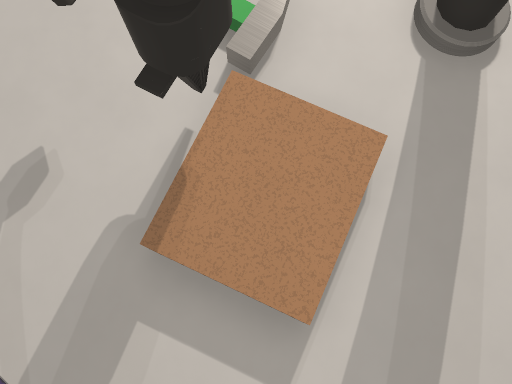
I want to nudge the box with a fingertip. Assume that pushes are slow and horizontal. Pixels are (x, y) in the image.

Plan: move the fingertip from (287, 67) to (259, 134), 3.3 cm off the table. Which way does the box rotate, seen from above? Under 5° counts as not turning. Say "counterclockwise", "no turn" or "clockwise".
counterclockwise
